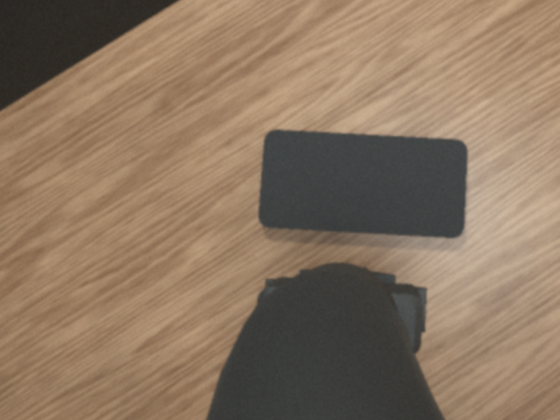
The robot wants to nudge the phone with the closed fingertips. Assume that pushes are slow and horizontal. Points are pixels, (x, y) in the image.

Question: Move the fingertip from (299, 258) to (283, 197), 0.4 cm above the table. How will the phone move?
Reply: It slides, and turns clockwise by about 20° (seen from above).
